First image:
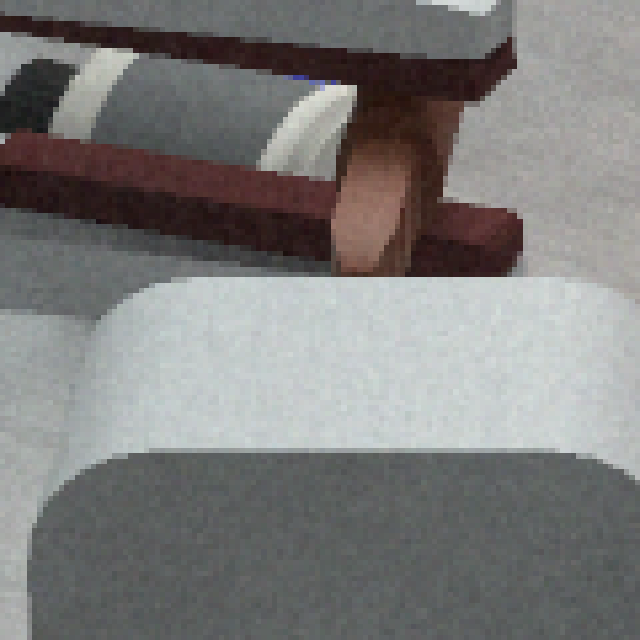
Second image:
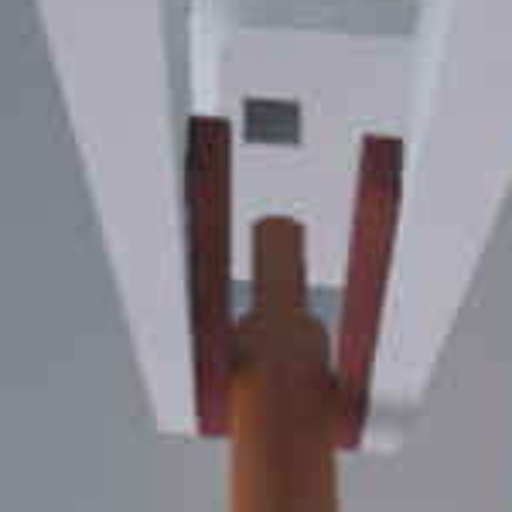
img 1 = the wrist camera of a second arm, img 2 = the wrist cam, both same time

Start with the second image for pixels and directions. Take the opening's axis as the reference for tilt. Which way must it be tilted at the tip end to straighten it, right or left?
right
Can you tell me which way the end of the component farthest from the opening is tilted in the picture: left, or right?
Right
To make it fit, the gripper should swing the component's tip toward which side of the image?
Right
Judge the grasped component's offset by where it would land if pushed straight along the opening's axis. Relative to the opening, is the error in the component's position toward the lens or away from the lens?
Away from the lens
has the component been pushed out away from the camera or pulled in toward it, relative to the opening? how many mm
pushed out away from the camera, 1 mm
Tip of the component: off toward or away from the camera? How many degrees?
Toward, 3°
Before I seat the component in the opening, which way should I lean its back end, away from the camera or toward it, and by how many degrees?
Toward the camera, by 3 degrees.
